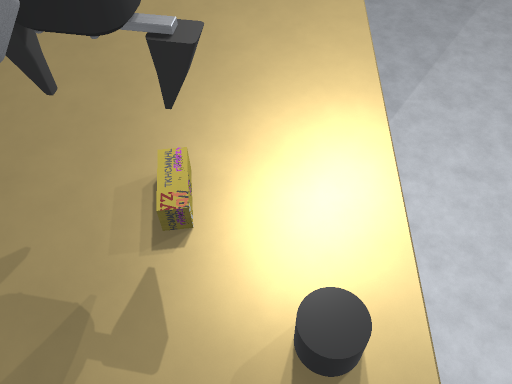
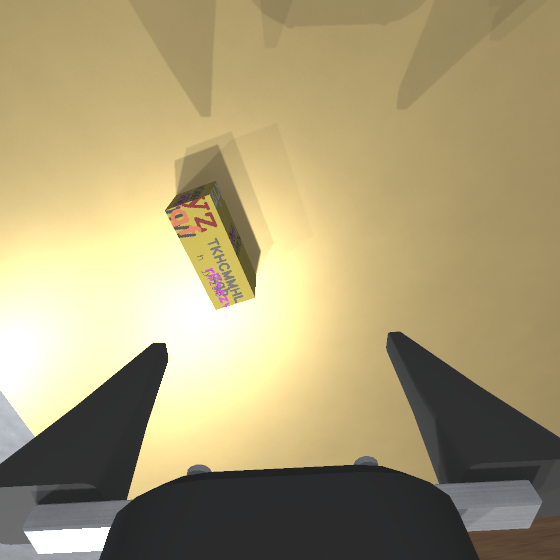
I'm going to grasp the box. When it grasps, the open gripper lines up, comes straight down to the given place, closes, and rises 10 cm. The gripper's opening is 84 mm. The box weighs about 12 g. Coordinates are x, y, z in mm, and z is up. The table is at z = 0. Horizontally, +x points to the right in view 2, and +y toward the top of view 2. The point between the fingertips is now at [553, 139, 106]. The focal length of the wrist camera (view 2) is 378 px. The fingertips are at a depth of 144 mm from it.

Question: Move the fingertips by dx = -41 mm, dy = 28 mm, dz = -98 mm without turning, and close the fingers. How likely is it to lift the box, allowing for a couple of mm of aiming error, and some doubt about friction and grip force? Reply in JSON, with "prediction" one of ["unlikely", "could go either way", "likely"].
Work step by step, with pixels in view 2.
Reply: Open fingertips: [127, 201] and [274, 195]
Their height above the table: 7 mm
Way in: clear.
The fingers overlap it by 21 mm from their tips.
Width at the pads: 27 mm
Once gripped, the pads press on it about 10° from head-on.
Weight: about 12 g
Center of mass: [215, 246], 29 mm horizontally from the middle of where it's gripped
The pads can hold that.
Answer: {"prediction": "likely"}

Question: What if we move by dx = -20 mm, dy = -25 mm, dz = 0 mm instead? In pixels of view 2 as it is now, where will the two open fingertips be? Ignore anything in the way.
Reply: [126, 398] and [330, 389]

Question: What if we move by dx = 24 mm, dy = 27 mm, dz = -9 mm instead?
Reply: [227, 275] and [453, 265]

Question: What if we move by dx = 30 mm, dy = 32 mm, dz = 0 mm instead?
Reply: [241, 275] and [484, 264]

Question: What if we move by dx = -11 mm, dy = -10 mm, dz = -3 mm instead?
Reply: [144, 366] and [354, 356]

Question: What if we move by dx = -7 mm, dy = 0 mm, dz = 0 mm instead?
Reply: [149, 351] and [369, 341]

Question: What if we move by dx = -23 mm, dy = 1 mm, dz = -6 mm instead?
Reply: [112, 339] and [326, 329]

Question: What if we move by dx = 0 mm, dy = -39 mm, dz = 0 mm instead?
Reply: [180, 421] and [374, 411]
